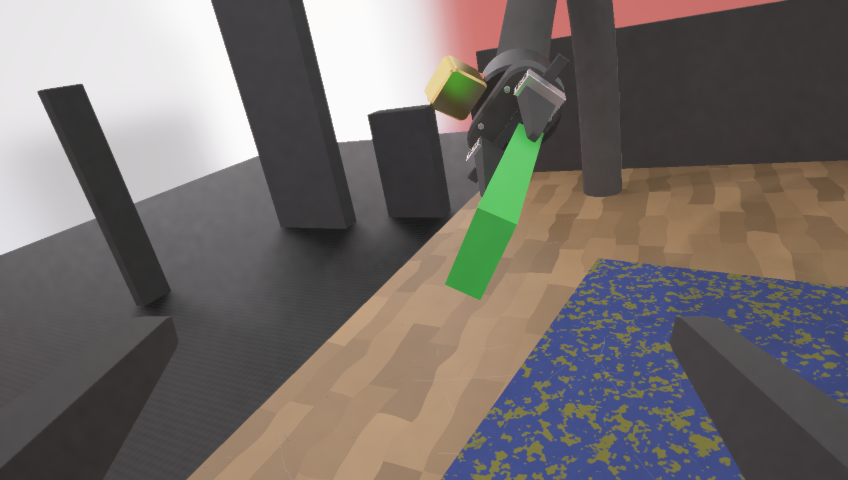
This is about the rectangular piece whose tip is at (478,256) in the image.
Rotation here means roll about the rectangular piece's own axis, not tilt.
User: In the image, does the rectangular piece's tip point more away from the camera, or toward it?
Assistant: toward

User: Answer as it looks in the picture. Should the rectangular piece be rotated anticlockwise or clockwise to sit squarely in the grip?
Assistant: clockwise

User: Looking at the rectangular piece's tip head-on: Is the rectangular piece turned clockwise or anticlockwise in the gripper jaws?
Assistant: anticlockwise

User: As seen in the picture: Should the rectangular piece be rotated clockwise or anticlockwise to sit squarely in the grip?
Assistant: clockwise
